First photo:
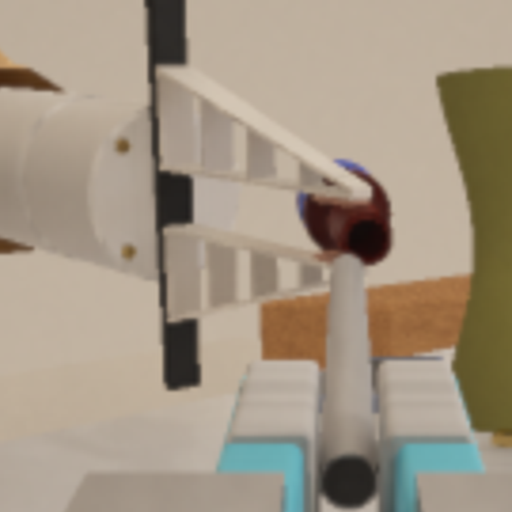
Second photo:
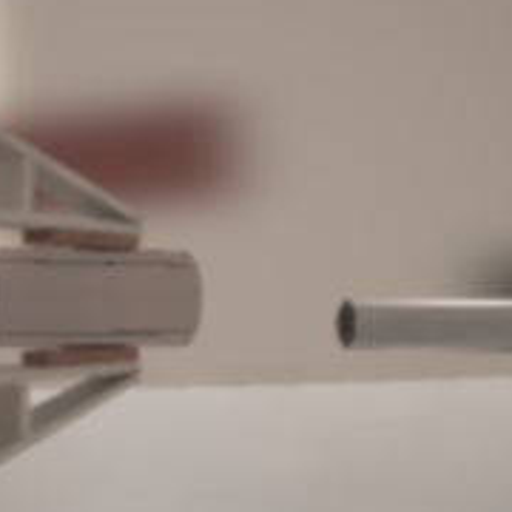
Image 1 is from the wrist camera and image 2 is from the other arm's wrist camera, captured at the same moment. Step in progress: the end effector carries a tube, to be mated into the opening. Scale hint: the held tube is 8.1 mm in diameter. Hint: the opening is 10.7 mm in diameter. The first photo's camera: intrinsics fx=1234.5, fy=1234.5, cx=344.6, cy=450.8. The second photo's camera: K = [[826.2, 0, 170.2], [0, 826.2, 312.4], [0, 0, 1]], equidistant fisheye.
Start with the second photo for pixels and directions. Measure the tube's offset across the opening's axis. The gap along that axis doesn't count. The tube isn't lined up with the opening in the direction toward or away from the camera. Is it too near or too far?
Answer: Too near
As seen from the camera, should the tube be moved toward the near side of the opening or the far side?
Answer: far
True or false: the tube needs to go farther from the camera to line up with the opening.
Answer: True
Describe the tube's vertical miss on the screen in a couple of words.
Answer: Too far down
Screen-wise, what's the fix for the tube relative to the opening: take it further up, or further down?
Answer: Take it further up on the screen.
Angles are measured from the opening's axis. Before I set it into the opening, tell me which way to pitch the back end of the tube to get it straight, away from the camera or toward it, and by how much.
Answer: Away from the camera by 6°
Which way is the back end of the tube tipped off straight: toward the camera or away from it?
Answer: The back end is tipped toward the camera.
